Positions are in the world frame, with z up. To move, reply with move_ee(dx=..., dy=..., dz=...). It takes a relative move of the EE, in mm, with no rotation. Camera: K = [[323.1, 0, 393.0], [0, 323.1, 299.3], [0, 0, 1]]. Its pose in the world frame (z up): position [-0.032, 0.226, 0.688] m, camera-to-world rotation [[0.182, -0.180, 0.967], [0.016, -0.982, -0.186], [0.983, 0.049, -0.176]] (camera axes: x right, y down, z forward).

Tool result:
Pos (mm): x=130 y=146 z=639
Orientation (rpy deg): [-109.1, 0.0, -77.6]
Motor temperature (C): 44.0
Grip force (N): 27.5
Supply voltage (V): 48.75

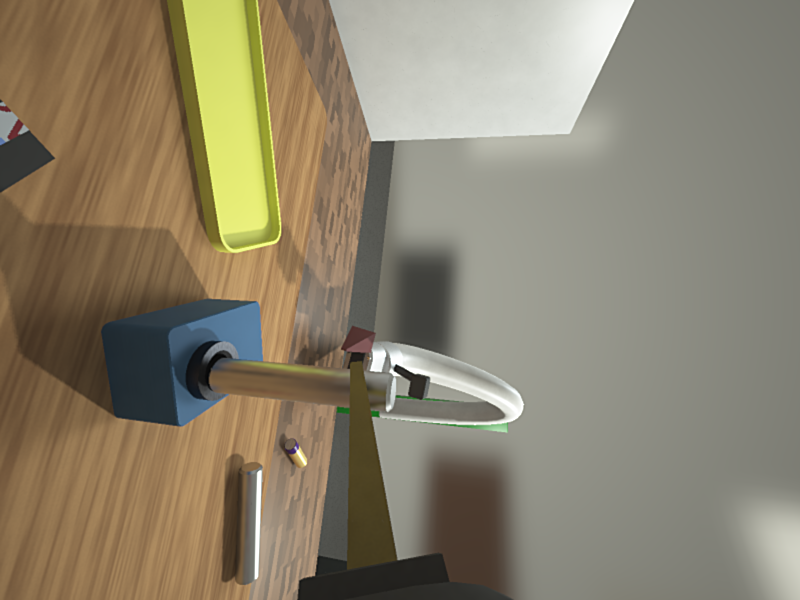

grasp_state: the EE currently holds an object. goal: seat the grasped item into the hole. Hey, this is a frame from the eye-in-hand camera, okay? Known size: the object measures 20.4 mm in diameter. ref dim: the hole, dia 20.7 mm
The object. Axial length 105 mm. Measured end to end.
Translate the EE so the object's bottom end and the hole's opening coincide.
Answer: move_ee(dx=4, dy=1, dz=-2)
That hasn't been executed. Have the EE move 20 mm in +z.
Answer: move_ee(dx=0, dy=0, dz=20)
